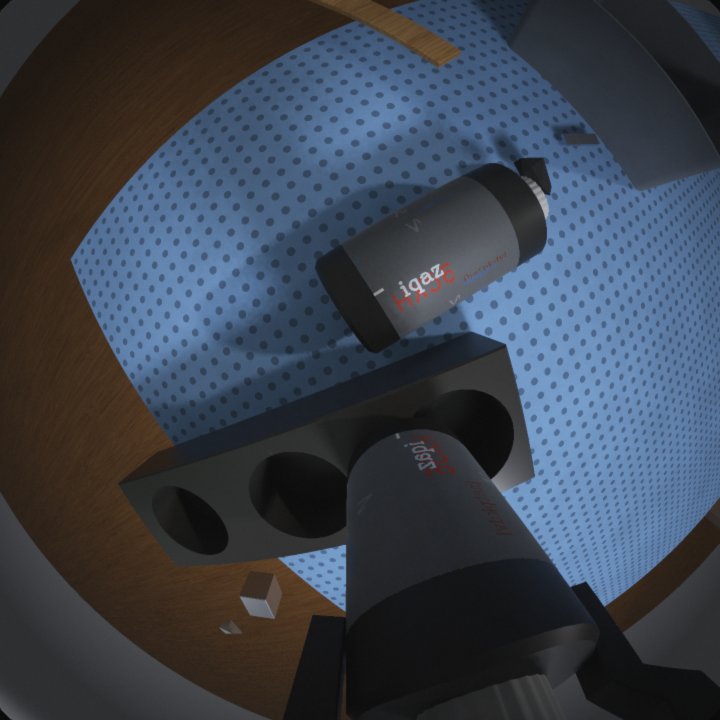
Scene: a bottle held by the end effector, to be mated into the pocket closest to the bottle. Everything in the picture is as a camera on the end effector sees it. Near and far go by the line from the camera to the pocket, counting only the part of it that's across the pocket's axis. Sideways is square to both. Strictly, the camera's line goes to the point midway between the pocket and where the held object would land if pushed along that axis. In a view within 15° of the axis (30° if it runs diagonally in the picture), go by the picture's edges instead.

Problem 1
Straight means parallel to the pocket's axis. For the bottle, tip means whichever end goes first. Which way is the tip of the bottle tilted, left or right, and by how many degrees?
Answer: Left, 4 degrees
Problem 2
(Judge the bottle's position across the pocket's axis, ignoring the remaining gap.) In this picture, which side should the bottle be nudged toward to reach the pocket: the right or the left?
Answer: It should be nudged toward the right.
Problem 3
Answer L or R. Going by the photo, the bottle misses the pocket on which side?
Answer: L
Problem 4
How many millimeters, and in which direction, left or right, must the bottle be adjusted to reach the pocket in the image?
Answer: 23.2 mm, right
